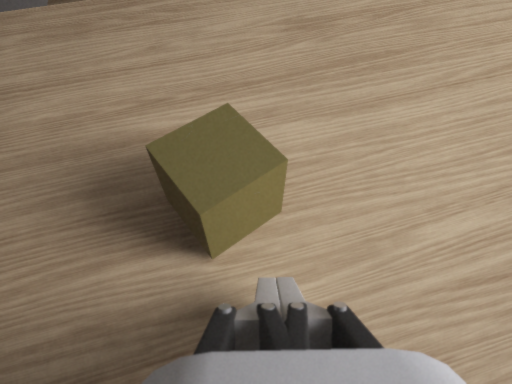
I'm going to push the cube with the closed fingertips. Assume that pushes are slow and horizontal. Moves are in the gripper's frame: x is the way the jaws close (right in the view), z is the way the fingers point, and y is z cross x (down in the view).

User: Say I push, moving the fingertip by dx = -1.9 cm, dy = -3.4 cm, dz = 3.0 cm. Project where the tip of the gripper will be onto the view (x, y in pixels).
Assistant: [234, 214]

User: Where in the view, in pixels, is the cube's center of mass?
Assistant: [220, 181]

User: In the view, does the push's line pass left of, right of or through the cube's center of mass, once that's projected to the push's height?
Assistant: Through it

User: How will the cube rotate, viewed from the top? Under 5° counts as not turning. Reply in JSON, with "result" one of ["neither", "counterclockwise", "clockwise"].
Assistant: {"result": "neither"}

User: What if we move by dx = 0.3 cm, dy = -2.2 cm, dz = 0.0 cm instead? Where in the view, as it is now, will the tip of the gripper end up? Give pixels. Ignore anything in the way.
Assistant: [281, 253]

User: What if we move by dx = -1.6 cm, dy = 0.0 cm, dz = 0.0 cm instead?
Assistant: [240, 301]

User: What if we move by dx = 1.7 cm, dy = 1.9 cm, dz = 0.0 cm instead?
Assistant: [311, 340]

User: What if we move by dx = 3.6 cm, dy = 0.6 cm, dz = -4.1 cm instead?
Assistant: [391, 369]

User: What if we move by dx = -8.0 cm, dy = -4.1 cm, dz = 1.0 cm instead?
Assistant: [102, 211]
